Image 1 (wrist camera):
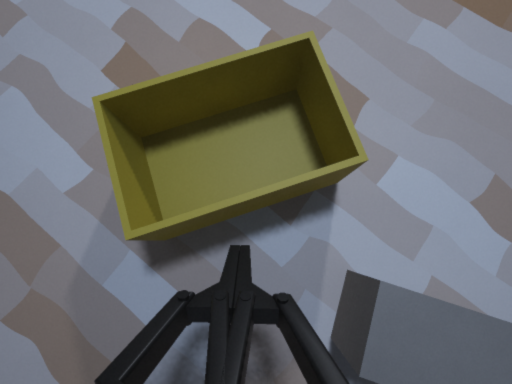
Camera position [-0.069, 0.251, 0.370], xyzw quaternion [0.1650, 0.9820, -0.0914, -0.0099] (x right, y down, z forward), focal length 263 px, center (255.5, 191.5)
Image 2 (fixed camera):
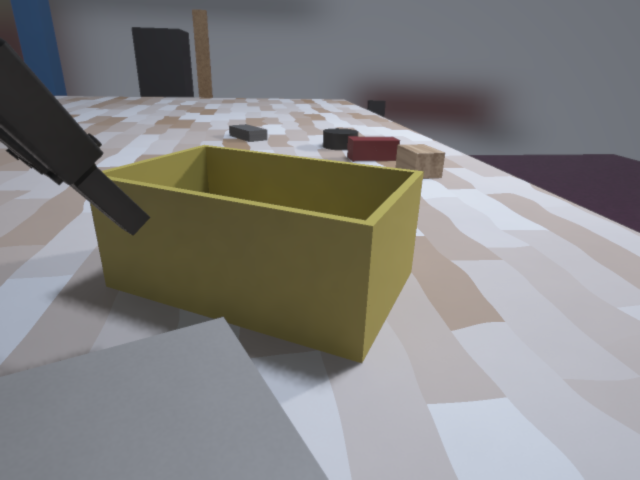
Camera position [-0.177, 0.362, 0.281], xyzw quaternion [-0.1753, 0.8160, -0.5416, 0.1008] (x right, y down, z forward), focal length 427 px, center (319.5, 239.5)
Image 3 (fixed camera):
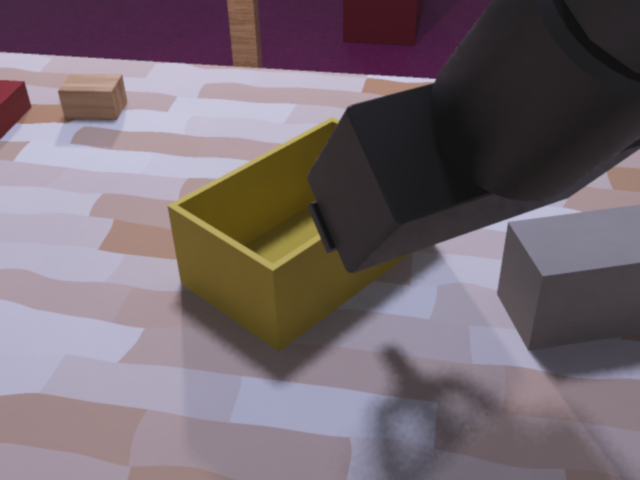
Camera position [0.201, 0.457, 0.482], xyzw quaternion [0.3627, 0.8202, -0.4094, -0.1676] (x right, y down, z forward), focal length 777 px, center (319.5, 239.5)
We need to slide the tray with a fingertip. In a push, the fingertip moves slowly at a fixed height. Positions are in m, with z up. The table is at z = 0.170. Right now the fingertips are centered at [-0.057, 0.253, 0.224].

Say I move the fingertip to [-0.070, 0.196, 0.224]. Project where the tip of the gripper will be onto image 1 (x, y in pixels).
[230, 149]

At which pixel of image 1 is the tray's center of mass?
[232, 149]

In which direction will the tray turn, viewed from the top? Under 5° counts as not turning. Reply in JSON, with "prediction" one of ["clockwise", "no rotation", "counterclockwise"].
{"prediction": "no rotation"}

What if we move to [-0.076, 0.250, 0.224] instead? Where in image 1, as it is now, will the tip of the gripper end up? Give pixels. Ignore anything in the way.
[270, 235]

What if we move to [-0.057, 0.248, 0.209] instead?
[239, 242]

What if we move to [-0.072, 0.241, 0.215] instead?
[258, 222]

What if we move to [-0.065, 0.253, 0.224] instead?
[253, 247]

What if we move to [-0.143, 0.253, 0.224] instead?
[385, 200]

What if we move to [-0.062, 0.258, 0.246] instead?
[249, 261]

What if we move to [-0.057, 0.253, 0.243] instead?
[237, 252]
